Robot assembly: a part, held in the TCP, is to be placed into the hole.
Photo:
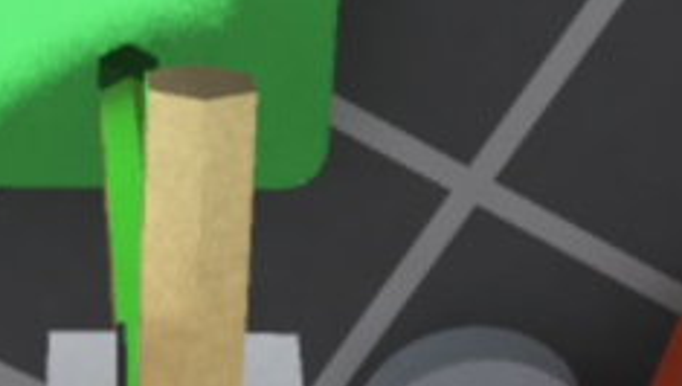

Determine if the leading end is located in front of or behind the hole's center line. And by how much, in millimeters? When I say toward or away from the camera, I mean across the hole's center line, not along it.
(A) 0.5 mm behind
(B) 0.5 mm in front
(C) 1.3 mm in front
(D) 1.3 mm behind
D
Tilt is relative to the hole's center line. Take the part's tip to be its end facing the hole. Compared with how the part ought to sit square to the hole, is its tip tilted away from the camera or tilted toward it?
Away from the camera
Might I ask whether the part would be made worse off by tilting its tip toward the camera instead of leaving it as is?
No
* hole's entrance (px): (127, 73)
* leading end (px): (129, 106)
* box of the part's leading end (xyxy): [100, 77, 158, 135]
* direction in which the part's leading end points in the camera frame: [-0.10, -0.31, 0.95]
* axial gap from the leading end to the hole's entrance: 4.9 mm
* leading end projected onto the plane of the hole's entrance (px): (129, 85)
